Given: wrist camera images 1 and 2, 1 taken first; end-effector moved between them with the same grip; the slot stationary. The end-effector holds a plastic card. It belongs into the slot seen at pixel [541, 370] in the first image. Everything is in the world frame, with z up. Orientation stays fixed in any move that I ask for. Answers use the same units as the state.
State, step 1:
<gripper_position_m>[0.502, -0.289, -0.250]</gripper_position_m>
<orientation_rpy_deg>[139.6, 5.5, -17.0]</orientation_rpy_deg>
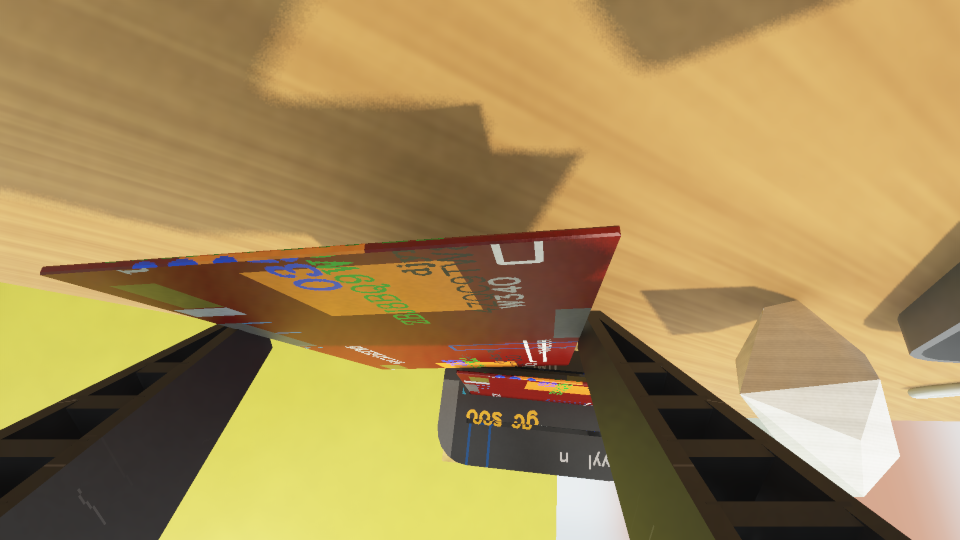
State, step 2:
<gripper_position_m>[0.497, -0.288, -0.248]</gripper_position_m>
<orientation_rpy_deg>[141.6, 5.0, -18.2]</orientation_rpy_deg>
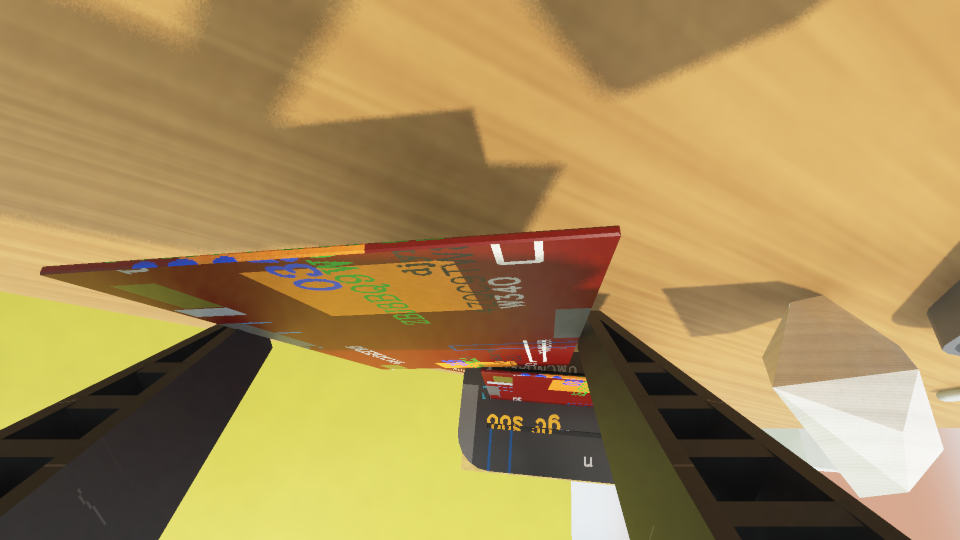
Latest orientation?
[141.6, 5.0, -18.2]
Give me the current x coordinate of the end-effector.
0.497 m
